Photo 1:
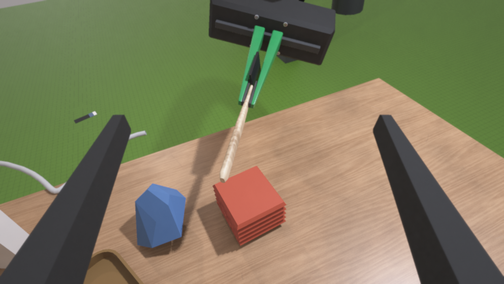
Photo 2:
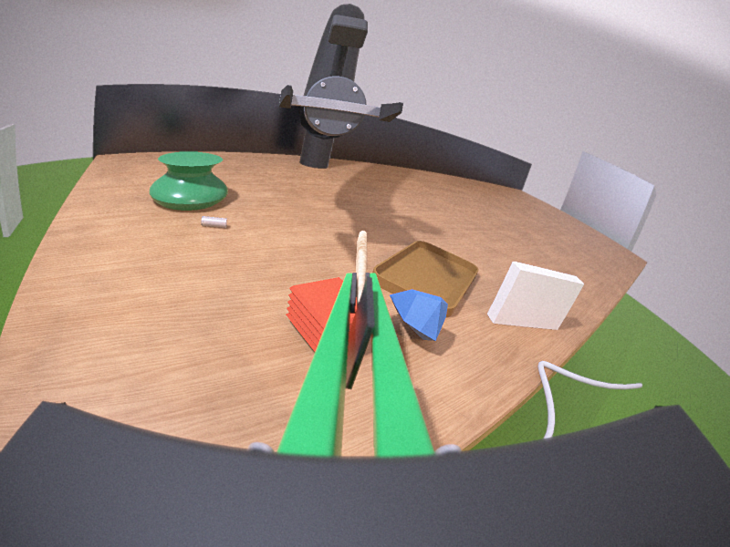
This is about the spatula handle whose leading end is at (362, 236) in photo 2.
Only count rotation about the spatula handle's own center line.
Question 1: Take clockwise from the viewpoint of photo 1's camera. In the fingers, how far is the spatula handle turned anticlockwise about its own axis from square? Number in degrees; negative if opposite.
16
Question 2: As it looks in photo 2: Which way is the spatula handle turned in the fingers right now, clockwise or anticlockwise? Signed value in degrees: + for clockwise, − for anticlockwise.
16
